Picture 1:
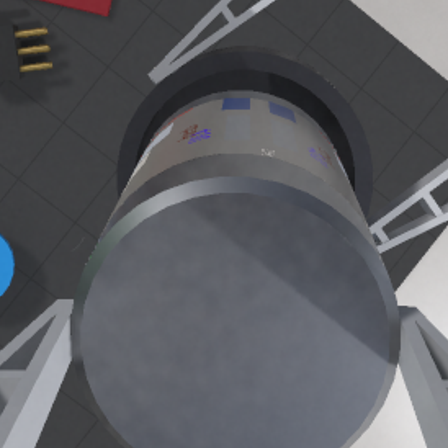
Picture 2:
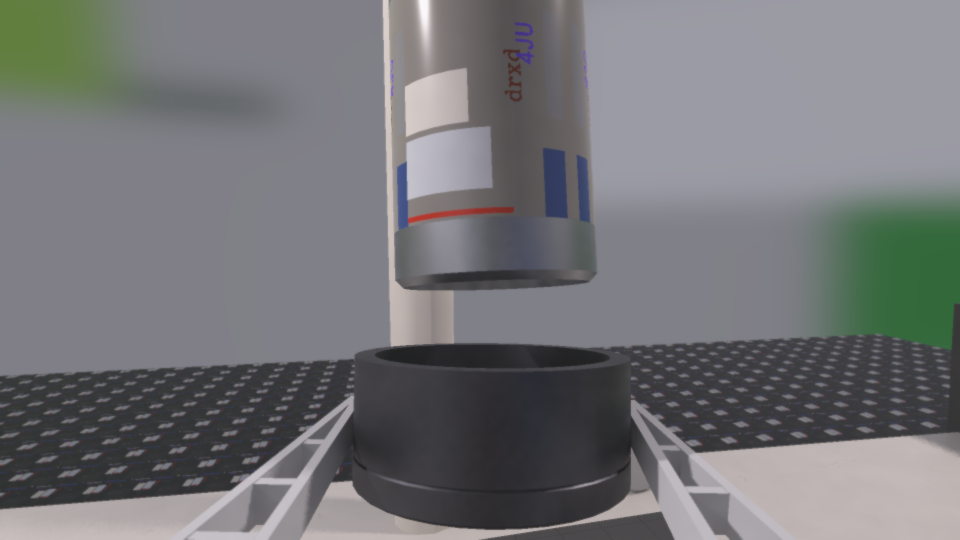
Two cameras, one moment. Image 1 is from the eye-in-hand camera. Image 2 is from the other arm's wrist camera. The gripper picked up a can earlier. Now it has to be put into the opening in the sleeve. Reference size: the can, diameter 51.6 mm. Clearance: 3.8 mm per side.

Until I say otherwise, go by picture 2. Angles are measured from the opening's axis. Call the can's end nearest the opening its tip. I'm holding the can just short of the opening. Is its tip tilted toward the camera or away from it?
Toward the camera.

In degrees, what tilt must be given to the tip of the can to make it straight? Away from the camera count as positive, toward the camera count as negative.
+2°

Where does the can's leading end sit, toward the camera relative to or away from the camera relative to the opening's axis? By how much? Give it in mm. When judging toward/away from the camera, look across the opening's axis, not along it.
away, 0.4 mm

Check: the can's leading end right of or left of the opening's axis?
right

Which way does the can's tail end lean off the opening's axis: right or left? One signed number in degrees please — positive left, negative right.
3

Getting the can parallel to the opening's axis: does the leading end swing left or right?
left

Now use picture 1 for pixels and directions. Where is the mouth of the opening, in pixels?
(244, 179)

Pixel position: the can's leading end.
(240, 191)

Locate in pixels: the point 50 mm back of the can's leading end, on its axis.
(237, 256)

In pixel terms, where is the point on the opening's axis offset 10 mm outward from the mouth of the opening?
(244, 187)

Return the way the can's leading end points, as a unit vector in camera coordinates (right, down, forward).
[0.03, -0.16, 0.99]

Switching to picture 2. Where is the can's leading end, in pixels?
(496, 285)

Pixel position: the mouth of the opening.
(492, 353)

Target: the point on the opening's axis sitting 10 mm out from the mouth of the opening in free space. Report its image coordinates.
(492, 314)

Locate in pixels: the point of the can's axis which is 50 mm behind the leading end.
(489, 97)

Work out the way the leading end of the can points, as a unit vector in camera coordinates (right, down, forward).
[0.03, 1.00, -0.08]

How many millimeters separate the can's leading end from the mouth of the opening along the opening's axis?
17.5 mm

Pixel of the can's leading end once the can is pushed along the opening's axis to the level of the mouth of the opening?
(495, 353)

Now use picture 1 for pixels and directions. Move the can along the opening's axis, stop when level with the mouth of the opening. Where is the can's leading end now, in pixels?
(241, 177)
